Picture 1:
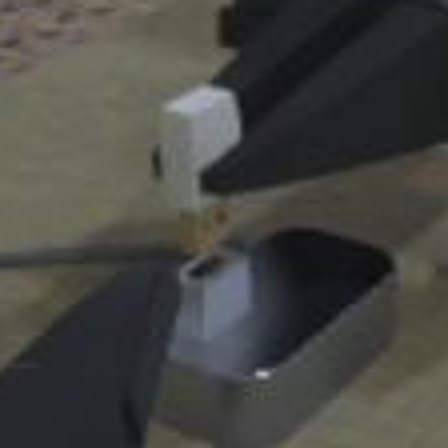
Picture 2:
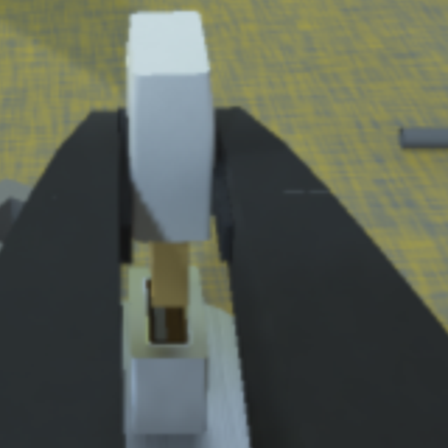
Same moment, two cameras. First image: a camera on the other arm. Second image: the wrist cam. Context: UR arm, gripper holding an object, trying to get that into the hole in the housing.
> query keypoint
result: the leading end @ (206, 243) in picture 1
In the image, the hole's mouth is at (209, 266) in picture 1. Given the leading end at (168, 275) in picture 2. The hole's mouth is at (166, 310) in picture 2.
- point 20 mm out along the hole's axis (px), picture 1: (203, 186)
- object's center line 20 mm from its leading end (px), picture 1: (201, 161)
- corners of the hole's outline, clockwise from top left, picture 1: (182, 275), (217, 251), (235, 257), (200, 281)
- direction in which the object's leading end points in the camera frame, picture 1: [0.01, 0.87, 0.49]
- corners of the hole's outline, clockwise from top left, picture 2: (145, 278), (182, 277), (189, 344), (149, 344)
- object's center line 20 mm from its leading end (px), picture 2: (168, 147)
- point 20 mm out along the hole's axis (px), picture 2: (166, 188)
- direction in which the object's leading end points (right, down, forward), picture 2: [0.06, 0.85, 0.53]
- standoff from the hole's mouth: 5.9 mm
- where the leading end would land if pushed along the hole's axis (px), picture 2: (168, 309)
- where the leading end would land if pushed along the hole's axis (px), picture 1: (208, 266)
